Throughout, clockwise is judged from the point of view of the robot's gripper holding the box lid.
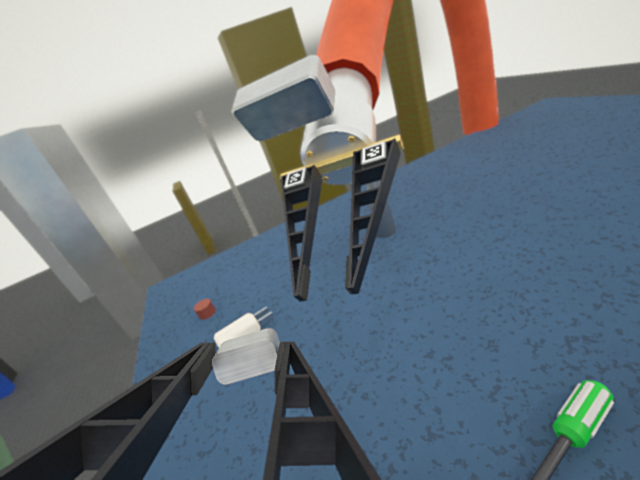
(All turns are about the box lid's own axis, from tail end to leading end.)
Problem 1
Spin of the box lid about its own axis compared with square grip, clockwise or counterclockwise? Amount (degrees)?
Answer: counterclockwise, 16°
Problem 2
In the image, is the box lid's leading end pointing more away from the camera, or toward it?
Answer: away
